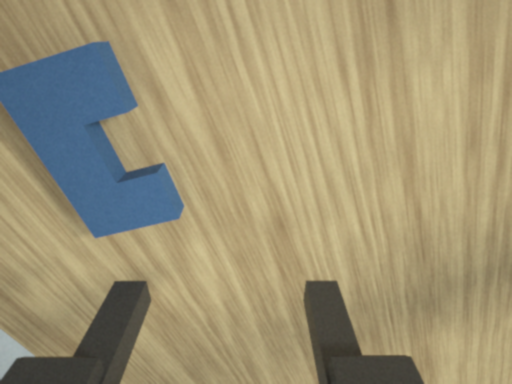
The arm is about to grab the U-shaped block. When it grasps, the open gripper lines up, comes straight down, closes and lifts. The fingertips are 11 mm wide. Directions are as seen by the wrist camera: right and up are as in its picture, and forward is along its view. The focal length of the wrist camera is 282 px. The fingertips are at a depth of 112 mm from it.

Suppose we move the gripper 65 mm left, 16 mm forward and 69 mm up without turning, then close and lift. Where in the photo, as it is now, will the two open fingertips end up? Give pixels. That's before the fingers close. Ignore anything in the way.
(19, 124) and (154, 125)

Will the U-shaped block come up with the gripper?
Yes.

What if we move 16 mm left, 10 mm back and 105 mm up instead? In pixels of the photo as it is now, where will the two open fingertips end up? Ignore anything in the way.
(95, 7) and (265, 9)

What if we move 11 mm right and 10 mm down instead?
(177, 313) and (330, 313)

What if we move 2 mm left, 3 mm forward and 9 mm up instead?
(147, 264) and (296, 264)

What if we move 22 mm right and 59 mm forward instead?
(223, 254) and (323, 254)
